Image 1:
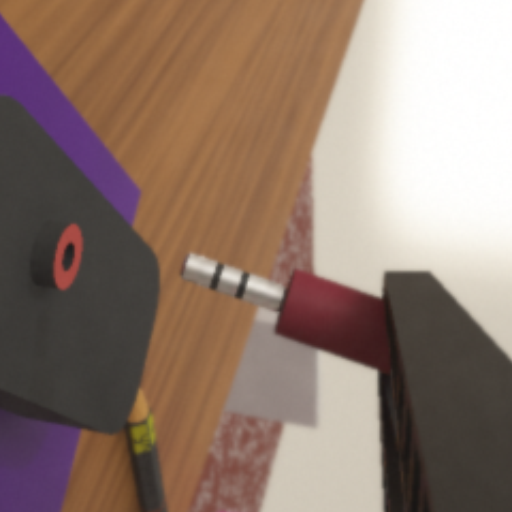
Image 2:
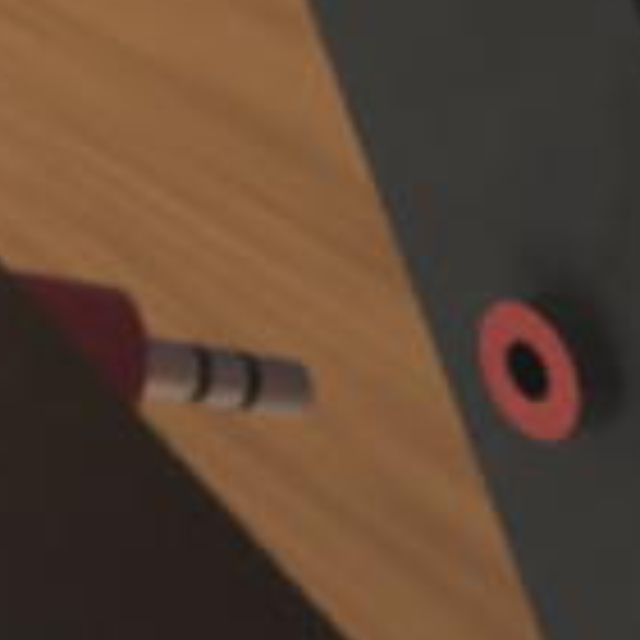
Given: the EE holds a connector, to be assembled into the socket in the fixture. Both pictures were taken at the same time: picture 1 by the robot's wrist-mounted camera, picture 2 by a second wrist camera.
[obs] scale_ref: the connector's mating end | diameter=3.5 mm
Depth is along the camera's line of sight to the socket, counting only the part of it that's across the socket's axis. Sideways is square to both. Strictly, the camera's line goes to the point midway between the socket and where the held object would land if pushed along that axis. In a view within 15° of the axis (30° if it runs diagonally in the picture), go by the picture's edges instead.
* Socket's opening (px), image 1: (68, 256)
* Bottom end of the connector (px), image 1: (182, 264)
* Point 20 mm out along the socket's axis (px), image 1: (212, 279)
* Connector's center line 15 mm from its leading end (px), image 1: (291, 303)
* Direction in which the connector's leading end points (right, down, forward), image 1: [-0.95, -0.32, 0.07]
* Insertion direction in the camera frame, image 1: [-0.96, -0.08, 0.26]
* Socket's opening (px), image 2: (527, 370)
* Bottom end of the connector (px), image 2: (301, 389)
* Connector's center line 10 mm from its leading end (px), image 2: (164, 367)
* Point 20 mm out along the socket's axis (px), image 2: (257, 426)
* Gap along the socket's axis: 15.2 mm
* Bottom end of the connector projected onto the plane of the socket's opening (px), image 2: (502, 349)
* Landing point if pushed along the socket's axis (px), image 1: (75, 248)

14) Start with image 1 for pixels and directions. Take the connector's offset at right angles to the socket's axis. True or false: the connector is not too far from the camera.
False

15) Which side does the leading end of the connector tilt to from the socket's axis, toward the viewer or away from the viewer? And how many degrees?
14.1° toward

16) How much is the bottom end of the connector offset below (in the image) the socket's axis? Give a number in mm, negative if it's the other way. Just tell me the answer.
-1.2

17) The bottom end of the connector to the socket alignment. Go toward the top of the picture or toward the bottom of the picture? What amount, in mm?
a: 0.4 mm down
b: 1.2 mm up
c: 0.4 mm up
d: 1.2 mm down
d
